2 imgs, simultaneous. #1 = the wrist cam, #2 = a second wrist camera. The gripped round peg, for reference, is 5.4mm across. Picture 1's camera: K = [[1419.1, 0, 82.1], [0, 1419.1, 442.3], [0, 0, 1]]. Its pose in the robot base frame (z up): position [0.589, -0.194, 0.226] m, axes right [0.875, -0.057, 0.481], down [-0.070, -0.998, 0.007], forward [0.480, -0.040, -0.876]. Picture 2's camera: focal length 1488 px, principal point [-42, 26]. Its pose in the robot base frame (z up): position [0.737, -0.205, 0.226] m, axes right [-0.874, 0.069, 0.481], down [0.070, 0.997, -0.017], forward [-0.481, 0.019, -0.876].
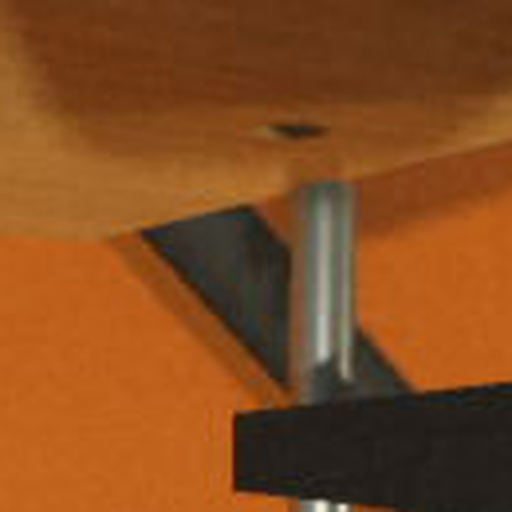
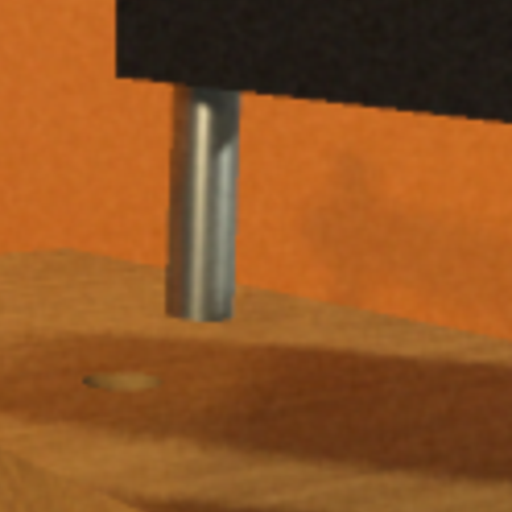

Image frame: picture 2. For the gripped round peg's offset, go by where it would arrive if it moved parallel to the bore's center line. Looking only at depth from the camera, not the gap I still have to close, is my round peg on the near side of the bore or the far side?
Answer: It's on the near side.

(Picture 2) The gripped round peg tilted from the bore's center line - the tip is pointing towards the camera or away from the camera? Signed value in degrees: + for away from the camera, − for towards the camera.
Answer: 0.4

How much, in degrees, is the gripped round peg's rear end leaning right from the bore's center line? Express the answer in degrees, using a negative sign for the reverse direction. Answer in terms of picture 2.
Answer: 2.3
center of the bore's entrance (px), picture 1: [292, 131]
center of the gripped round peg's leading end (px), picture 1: [324, 188]
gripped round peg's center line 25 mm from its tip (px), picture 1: [320, 487]
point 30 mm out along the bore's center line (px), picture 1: [289, 468]
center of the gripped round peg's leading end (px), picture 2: [198, 315]
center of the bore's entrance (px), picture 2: [122, 381]
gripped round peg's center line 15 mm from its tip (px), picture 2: [205, 125]
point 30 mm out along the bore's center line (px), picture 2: [120, 18]
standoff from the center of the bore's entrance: 0.64 cm
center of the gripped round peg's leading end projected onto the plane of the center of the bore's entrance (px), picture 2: [199, 396]
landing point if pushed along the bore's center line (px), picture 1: [324, 112]
